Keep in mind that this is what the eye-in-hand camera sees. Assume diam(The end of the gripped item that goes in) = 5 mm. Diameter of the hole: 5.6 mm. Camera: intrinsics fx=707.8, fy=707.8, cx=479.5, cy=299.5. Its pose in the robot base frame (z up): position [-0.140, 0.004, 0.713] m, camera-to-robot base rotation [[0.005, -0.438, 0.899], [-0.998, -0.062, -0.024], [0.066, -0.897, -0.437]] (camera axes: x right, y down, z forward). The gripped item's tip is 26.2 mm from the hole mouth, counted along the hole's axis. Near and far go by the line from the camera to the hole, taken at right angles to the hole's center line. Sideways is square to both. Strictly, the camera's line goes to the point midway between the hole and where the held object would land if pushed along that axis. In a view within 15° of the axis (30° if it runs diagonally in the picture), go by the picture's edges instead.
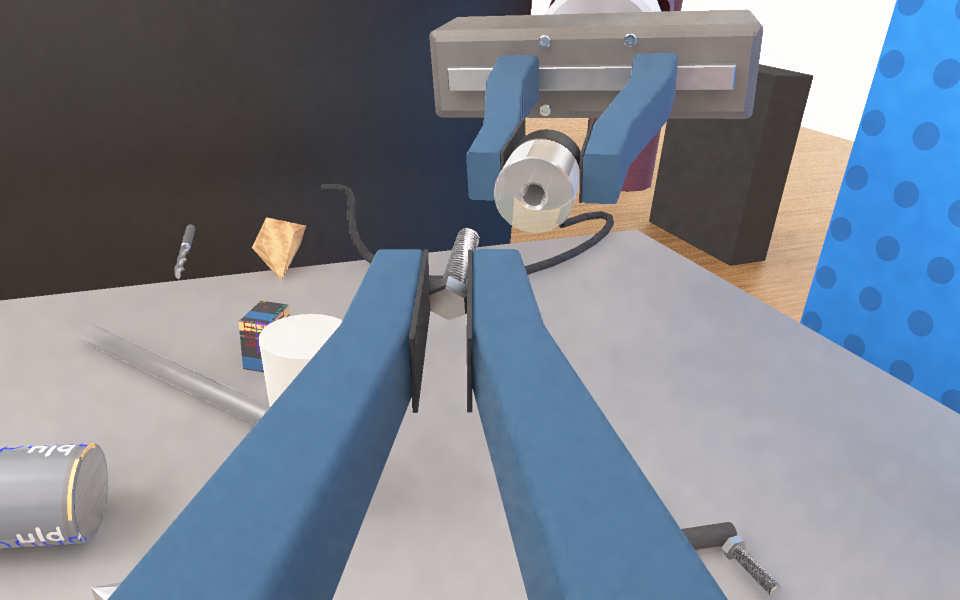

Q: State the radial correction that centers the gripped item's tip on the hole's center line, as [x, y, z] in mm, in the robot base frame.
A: [-2.2, -9.7, 0.8]

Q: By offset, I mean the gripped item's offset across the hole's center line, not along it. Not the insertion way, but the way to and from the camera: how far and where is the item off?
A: 4.4 mm too far from the camera

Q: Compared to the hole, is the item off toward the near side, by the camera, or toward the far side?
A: Toward the far side, 4.4 mm.

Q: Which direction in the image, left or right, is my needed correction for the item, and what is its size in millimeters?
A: Right, 9.0 mm

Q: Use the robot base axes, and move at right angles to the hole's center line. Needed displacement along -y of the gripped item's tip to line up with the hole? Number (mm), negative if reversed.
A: 9.7

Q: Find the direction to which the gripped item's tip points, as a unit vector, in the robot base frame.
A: [0.96, -0.15, 0.25]

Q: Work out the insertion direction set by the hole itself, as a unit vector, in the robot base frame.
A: [0.97, -0.21, 0.07]

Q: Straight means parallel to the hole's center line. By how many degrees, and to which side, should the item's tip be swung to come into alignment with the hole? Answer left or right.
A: 7 degrees, right

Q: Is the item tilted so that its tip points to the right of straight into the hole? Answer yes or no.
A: no

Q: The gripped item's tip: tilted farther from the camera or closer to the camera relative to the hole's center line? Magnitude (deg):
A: 9 deg closer

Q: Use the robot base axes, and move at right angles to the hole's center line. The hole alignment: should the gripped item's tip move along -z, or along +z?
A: +z

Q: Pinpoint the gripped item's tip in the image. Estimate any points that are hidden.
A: [468, 237]

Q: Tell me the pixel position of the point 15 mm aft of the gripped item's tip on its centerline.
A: [454, 280]

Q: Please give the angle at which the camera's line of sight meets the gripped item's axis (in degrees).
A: 37

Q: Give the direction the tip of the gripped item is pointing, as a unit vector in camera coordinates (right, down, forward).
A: [0.17, -0.64, 0.75]

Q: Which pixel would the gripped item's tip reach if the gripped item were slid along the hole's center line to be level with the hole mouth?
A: [493, 194]

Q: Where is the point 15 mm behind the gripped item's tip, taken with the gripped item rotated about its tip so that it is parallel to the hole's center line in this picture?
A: [450, 267]
